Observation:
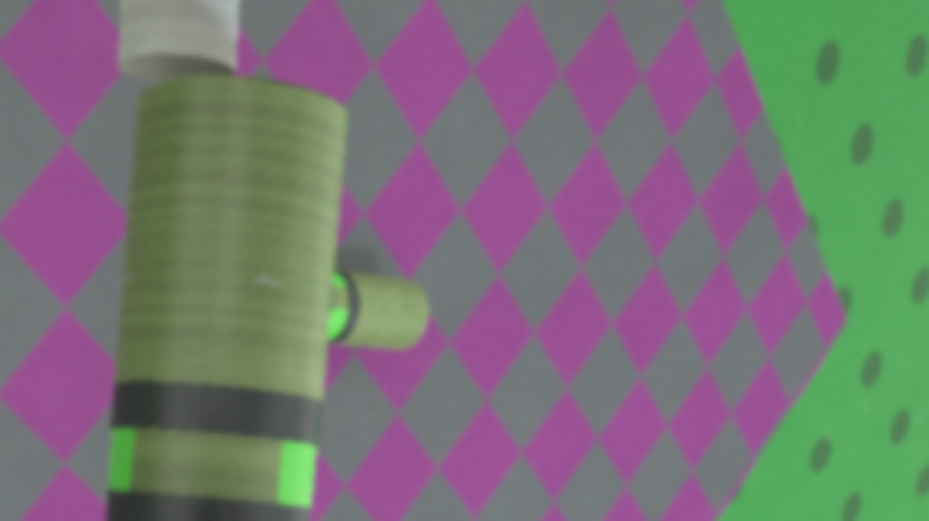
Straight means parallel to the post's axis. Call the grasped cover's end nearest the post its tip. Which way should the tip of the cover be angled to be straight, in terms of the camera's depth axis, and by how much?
Toward the camera, 2.8°

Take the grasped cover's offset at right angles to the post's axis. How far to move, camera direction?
1.9 mm away from the camera.

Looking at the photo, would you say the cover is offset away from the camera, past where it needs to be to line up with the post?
No

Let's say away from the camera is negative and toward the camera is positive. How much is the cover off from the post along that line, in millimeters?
+1.9 mm

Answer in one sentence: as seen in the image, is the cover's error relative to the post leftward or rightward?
Its error is rightward.

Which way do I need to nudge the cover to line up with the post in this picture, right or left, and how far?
Left, 4.3 mm

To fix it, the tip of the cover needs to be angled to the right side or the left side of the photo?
It needs to be angled to the left side.

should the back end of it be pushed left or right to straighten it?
right

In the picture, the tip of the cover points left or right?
right
